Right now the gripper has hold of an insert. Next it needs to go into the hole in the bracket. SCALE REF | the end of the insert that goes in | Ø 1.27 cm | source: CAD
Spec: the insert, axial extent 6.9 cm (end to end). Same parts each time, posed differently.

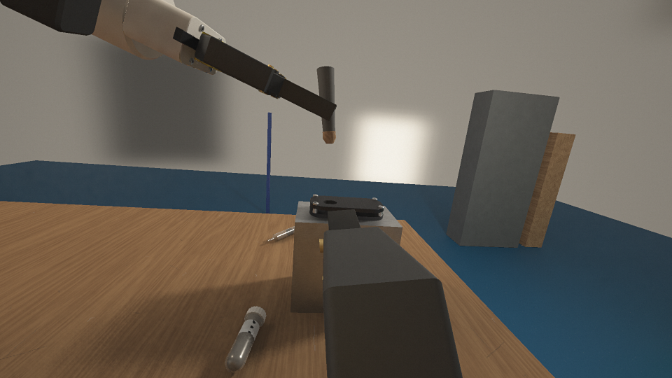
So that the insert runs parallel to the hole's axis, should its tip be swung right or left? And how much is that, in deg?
8° left
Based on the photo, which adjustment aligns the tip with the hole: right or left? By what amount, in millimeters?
5 mm right
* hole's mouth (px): (330,202)

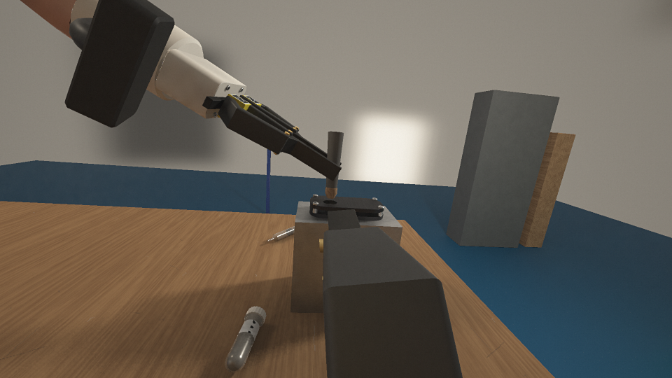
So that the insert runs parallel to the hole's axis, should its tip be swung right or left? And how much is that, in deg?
0°
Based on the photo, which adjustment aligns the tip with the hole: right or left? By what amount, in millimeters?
0 mm
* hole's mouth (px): (330,202)

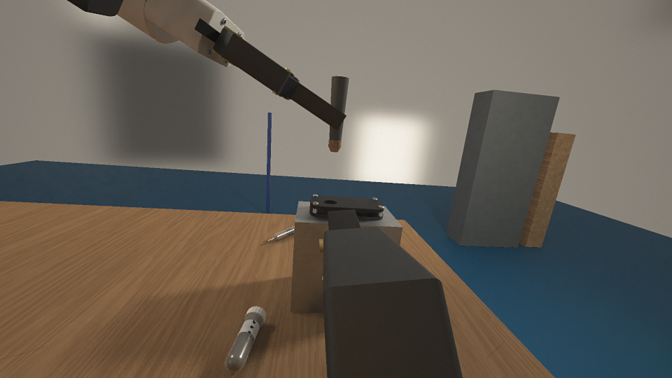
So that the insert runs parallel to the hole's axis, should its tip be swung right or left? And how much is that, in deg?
0°
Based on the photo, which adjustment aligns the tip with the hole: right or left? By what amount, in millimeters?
0 mm
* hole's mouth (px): (330,202)

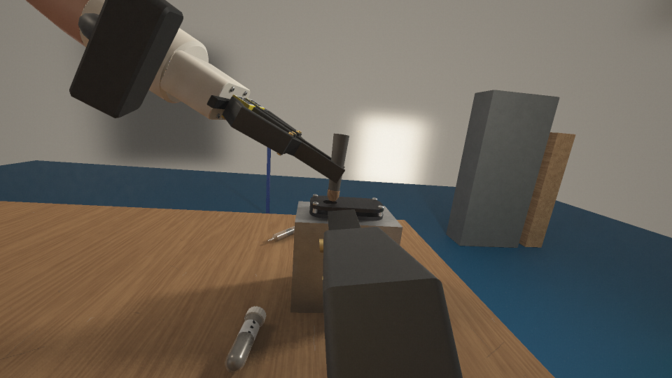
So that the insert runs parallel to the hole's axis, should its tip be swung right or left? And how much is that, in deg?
3° right
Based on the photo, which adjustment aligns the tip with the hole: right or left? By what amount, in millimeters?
2 mm left
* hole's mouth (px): (330,202)
